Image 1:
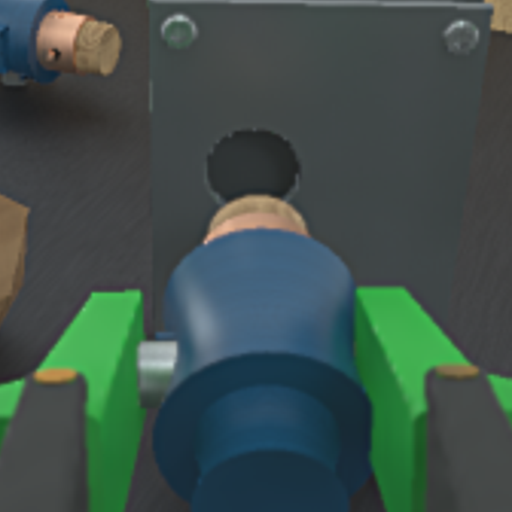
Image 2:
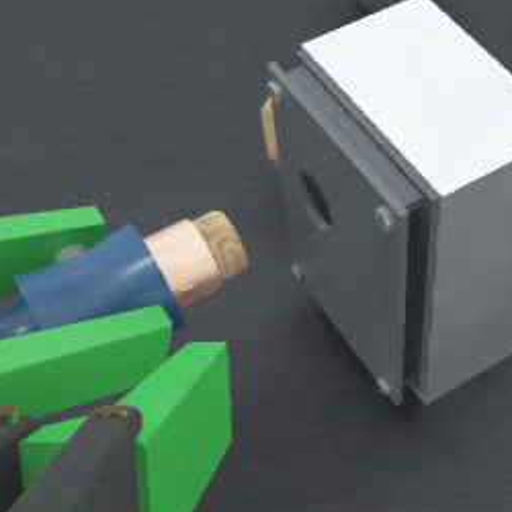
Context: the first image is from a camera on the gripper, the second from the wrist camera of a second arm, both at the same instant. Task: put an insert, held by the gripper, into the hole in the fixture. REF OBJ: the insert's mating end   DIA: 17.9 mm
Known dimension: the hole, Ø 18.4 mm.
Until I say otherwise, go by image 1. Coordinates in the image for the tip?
x=257, y=237
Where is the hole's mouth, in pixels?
x=252, y=173
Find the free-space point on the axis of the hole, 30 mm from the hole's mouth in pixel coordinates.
x=255, y=253
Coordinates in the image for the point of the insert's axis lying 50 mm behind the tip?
x=265, y=422
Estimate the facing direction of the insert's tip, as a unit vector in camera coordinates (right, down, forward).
[0.00, -0.53, 0.85]
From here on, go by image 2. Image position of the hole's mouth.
x=313, y=200
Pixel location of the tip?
x=231, y=239
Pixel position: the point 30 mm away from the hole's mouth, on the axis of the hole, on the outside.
x=219, y=246
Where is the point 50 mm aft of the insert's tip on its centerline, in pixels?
x=58, y=323
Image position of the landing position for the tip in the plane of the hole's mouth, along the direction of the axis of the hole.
x=314, y=199
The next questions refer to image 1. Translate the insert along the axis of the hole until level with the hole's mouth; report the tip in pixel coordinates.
x=254, y=168
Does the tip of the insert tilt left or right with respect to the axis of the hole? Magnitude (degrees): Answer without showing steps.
Left, 0.1°
